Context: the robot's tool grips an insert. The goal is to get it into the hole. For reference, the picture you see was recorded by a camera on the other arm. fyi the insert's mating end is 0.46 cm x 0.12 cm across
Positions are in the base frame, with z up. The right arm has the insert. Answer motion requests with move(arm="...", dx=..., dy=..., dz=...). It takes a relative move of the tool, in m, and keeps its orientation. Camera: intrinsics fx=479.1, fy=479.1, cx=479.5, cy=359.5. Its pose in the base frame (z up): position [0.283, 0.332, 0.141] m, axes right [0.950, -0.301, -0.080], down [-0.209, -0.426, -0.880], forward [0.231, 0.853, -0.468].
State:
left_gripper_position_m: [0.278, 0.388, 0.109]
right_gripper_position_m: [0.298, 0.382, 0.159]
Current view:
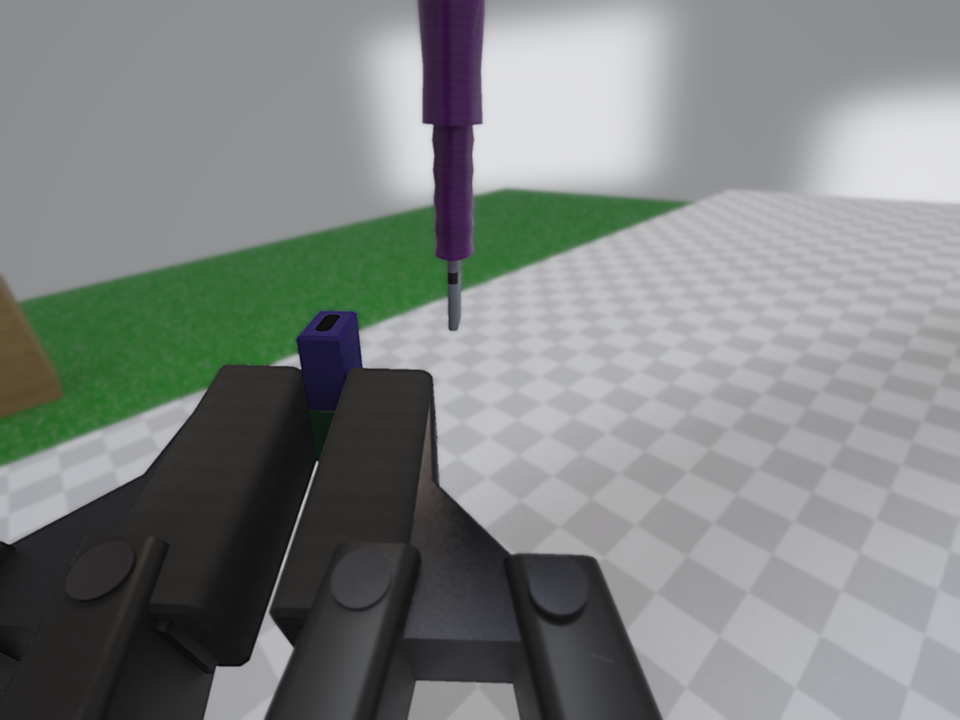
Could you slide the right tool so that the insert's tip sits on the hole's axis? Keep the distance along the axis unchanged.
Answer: move(arm="right", dx=-0.014, dy=0.005, dz=0.001)
